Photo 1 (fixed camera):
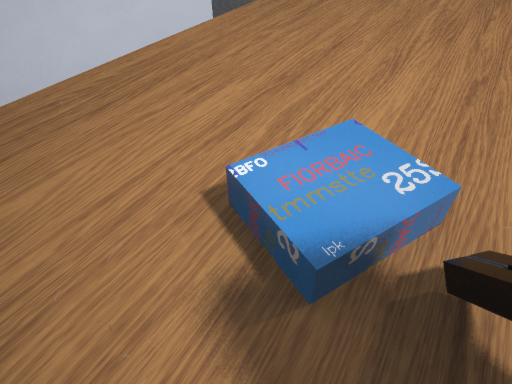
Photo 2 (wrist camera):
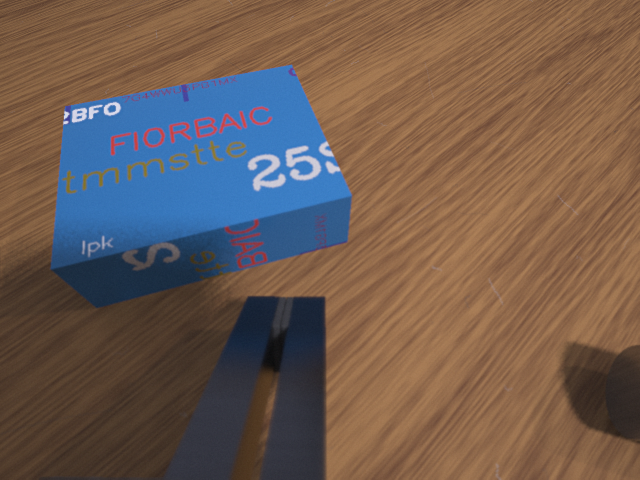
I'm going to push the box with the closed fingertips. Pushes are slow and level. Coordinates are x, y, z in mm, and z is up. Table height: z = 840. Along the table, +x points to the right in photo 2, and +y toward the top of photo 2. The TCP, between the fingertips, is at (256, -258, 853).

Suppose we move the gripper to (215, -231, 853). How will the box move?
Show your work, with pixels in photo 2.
The push goes from (287, 317) to (160, 234).
In photo 2, it goes mostly left.
The center of mass is at (204, 173).
The push's line passes below the center of mass.
Pushing left, below the center of mass, turns it clockwise.
Answer: It slides, and turns clockwise by about 20° (seen from above).

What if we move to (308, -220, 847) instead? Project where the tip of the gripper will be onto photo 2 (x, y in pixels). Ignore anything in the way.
(447, 216)

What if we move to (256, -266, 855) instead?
(285, 344)

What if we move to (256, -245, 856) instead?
(288, 270)
